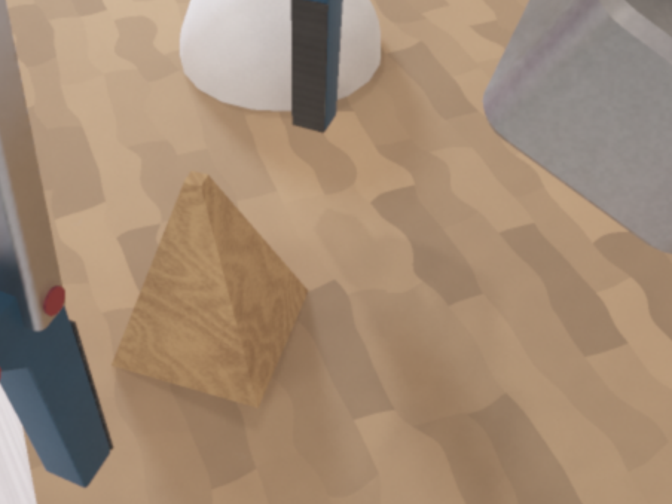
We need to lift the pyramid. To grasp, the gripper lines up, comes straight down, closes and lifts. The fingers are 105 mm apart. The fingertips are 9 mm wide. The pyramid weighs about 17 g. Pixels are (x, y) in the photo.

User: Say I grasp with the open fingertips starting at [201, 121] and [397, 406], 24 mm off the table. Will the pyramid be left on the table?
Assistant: Yes
